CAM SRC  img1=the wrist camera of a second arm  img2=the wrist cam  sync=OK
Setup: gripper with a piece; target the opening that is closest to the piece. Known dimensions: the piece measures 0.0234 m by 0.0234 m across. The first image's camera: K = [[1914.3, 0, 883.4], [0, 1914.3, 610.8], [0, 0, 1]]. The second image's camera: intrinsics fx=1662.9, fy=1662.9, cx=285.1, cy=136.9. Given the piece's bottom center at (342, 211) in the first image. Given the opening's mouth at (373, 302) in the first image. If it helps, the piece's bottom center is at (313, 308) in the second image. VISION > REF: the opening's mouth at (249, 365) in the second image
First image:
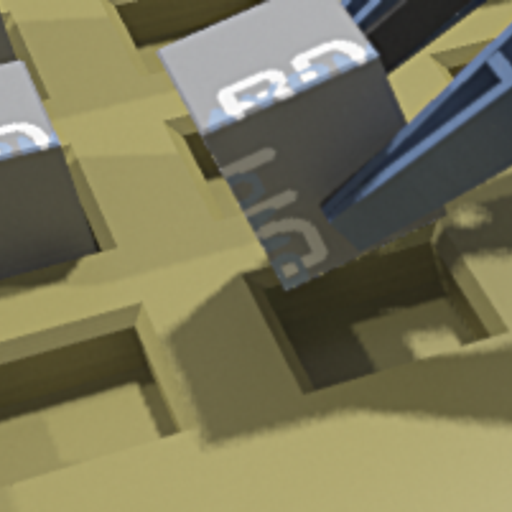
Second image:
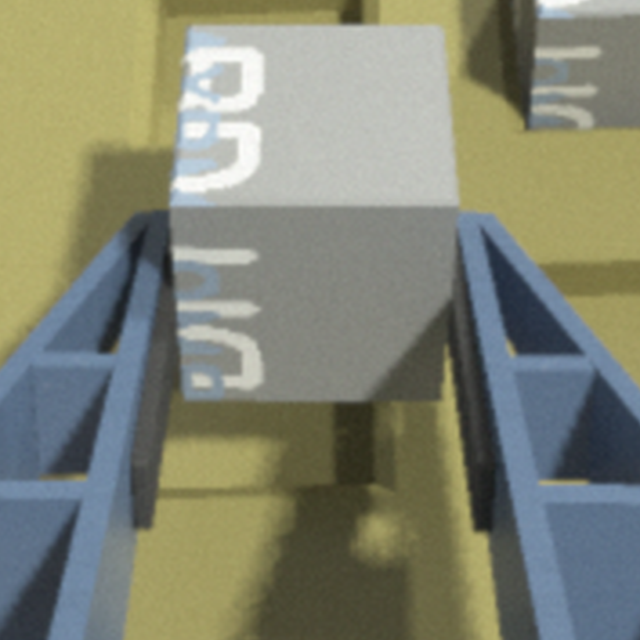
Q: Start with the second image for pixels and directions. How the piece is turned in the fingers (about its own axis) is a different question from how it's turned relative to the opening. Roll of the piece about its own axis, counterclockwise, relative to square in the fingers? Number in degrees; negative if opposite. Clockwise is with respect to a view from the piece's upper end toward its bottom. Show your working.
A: Across its bottom, its midline runs from (196, 307) to (430, 308)
Square in the fingers, that would run from (196, 307) to (430, 308)
So it's rolled about 0°
Answer: 0

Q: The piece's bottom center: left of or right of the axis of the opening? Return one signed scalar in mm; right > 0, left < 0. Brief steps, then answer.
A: Bottom at (313, 308), opening at (249, 365)
Gap along the axis ≈ 10.6 mm
Pushed straight in, it lands at (319, 361)
Its miss has a component of 69.3 px right
Scale that way ≈ 9.87 px/mm
Offset = 69.3 / 9.87 = 7.0 mm
Answer: 7.0

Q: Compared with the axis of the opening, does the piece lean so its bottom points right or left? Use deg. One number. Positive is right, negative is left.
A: -5

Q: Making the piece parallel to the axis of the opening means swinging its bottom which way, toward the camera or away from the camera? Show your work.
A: If it were straight, the piece would be seen about 31° from end-on
It's seen about 42° from end-on
Its upper end leans 42 - 31 = 11° away from the camera, so its bottom points toward the camera
Answer: away
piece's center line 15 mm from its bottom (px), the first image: (297, 120)
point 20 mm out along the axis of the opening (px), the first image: (347, 180)
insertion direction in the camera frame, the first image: [-0.02, 0.68, 0.74]
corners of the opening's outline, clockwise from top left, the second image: (136, 265), (369, 258), (374, 475), (120, 480)
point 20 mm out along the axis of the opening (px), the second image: (230, 259)
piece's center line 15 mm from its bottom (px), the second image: (313, 195)
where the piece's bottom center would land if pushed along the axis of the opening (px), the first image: (356, 274)

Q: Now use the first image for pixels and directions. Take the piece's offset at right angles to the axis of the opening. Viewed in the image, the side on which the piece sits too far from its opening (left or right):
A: Left
